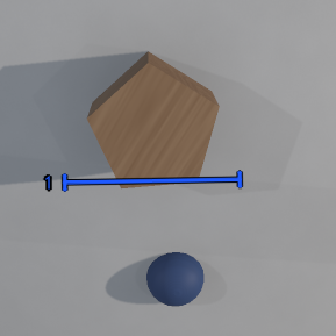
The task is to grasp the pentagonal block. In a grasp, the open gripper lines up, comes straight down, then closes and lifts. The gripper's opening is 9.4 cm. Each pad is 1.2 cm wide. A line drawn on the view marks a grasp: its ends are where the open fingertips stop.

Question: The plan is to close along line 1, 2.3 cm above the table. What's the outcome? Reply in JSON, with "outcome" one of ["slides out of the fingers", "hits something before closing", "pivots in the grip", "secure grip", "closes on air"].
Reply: {"outcome": "secure grip"}
